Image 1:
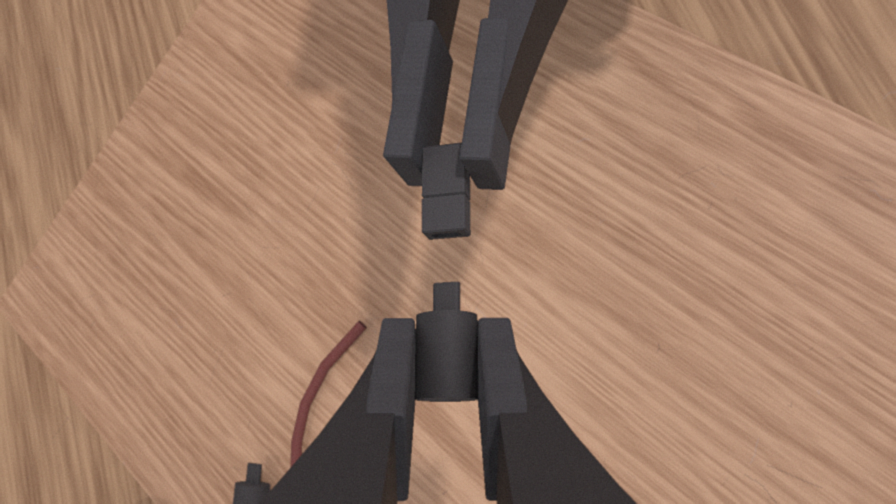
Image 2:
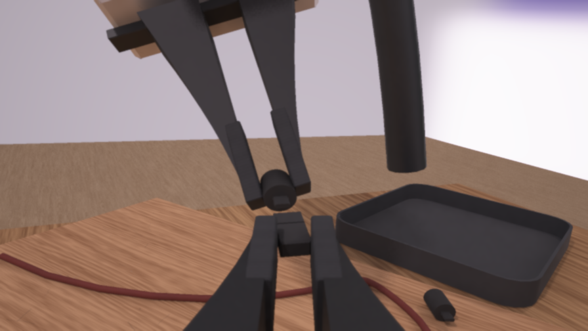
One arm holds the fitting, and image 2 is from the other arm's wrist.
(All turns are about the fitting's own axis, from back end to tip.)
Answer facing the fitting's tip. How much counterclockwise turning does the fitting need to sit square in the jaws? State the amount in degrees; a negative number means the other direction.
+15
